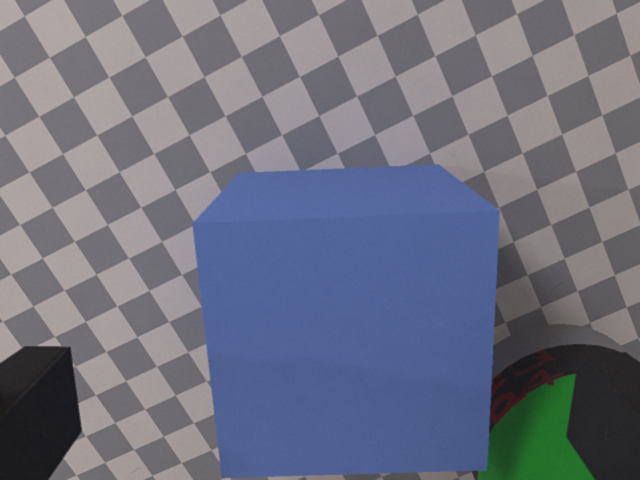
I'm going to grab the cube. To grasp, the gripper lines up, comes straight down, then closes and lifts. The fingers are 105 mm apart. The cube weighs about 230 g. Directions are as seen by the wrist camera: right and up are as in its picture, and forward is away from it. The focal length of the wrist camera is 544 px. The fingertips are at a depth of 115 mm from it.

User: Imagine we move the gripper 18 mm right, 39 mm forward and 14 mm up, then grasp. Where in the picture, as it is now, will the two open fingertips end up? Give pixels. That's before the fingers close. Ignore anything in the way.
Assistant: (201, 301) and (571, 305)

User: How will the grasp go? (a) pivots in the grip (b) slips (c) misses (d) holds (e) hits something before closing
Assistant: d

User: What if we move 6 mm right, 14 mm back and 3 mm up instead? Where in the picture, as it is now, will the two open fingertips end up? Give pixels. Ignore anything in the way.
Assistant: (76, 393) and (638, 399)

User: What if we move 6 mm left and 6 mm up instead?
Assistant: (48, 361) and (543, 366)
